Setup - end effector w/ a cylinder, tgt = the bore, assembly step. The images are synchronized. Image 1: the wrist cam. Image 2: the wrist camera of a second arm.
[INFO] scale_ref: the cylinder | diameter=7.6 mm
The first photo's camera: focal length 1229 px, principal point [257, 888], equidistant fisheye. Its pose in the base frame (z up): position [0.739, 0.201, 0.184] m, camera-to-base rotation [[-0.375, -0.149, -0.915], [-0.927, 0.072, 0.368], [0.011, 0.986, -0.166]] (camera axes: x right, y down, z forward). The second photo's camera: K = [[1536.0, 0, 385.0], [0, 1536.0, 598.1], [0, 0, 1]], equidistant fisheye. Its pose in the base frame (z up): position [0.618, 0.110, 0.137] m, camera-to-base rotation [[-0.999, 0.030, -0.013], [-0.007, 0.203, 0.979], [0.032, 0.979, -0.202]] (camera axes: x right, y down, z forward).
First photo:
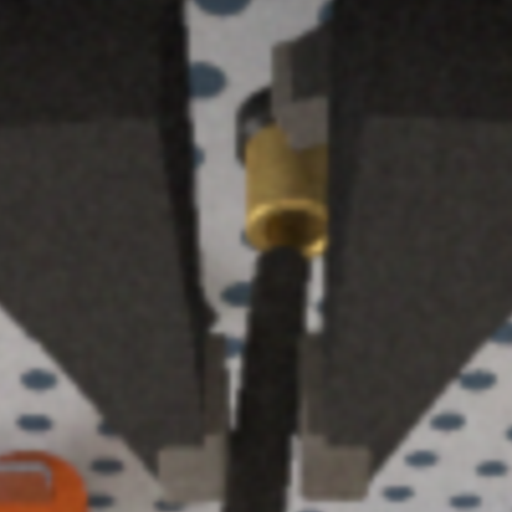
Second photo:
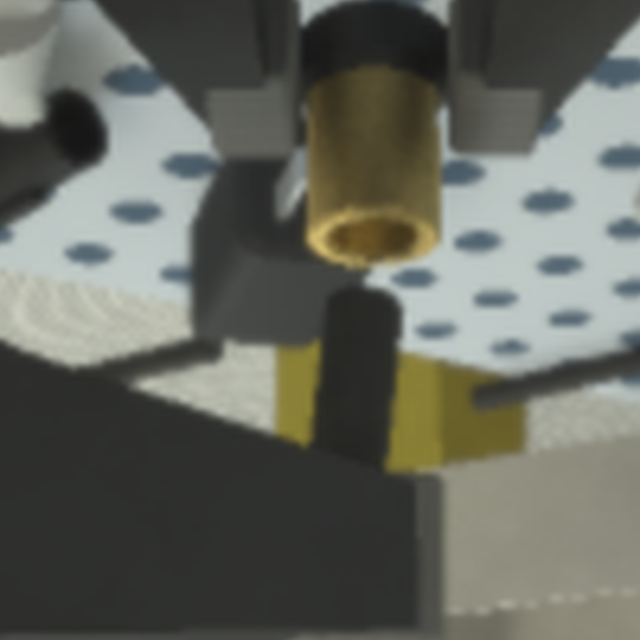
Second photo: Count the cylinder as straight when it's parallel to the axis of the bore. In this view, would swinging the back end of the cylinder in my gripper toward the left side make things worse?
Yes
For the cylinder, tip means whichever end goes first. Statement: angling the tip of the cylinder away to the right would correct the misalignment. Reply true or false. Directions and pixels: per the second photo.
false
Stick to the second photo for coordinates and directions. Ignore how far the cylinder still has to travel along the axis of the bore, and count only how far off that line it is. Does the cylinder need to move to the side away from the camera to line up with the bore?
No
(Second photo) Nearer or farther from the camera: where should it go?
nearer
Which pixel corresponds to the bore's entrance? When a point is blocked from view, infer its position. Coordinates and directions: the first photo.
[294, 233]
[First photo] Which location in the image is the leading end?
[283, 261]
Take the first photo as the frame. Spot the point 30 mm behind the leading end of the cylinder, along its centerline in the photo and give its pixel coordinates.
[262, 439]
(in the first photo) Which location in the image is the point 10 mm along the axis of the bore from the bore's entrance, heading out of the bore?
[296, 289]
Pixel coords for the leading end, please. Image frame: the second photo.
[366, 295]
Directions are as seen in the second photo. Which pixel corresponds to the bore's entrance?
[374, 240]
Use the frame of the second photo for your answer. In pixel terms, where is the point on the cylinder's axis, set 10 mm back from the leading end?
[354, 395]
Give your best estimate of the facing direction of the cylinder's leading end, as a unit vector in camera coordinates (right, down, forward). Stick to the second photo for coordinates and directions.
[0.10, -0.98, 0.15]
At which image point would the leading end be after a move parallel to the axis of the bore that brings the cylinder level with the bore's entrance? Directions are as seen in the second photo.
[366, 246]
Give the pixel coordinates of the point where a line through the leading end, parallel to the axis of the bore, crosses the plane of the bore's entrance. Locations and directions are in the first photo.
[283, 232]
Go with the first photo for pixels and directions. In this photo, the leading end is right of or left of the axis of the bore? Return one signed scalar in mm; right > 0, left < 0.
-1.5
